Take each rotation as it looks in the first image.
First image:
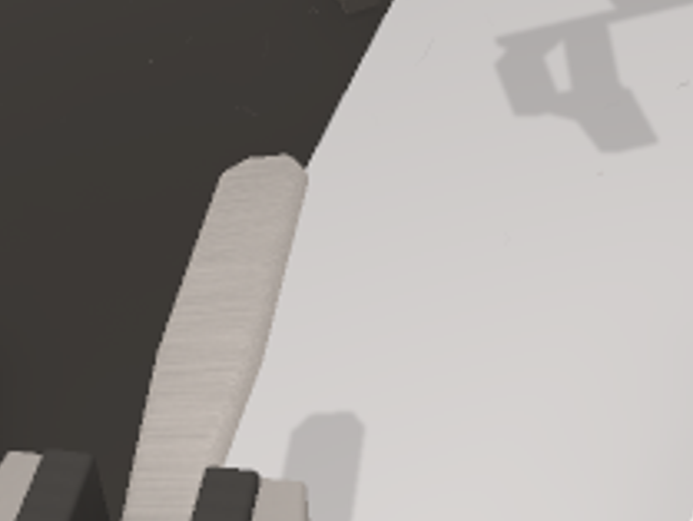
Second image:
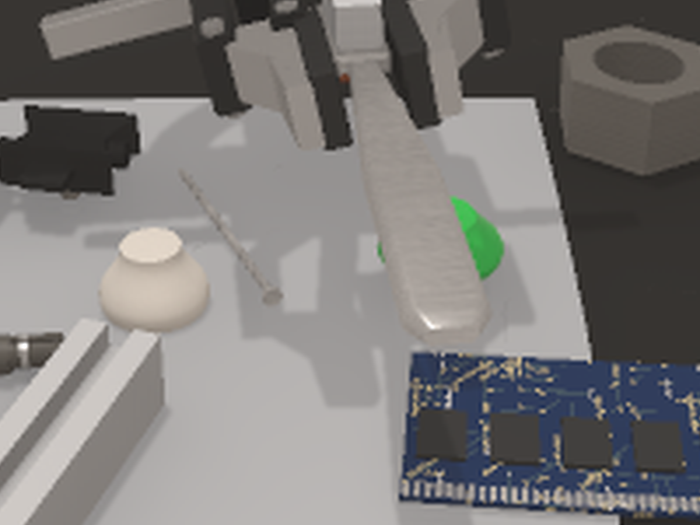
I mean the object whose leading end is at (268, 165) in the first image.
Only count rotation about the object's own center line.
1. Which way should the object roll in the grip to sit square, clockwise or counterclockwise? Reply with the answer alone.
clockwise
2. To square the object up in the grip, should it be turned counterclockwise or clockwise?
clockwise
